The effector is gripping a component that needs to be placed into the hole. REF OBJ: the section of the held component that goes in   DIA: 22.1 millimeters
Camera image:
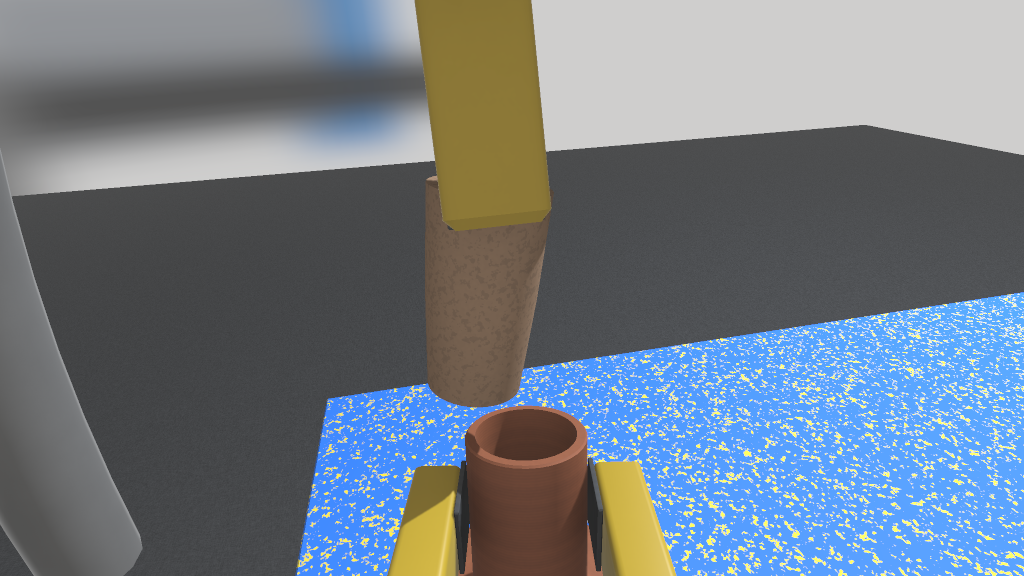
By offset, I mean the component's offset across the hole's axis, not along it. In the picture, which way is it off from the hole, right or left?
left

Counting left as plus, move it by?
-10.7 mm

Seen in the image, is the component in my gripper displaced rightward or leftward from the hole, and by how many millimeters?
Leftward, 10.7 mm

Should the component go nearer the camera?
No

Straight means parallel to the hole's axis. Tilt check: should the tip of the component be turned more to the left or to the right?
right

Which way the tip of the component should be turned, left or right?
It should be turned to the right.

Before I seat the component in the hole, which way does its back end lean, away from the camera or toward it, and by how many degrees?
Toward the camera, by 7.9 degrees.

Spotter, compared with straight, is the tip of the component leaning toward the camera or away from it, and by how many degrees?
Away from the camera, 7.9°
